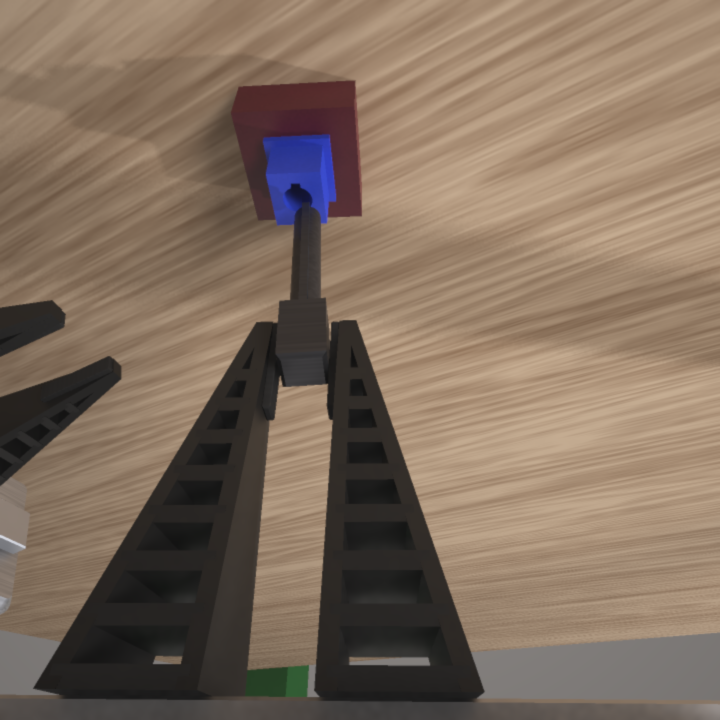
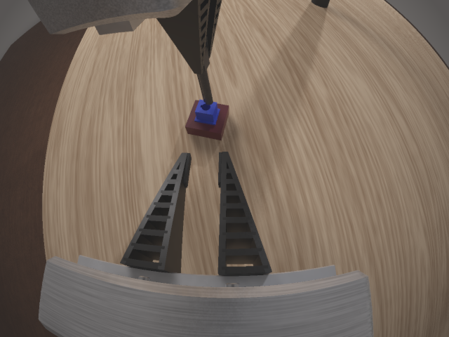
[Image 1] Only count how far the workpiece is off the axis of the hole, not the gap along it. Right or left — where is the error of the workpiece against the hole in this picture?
Right
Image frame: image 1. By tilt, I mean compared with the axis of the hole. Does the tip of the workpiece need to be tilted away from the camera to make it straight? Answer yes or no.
no
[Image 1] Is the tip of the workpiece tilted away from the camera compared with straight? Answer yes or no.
yes
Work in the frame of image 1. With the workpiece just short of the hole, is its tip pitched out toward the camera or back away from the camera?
Back away from the camera
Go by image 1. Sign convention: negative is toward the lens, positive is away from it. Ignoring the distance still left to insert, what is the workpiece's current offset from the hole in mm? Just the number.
2
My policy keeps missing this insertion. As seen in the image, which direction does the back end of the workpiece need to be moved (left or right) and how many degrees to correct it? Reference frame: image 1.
Left, 2 degrees
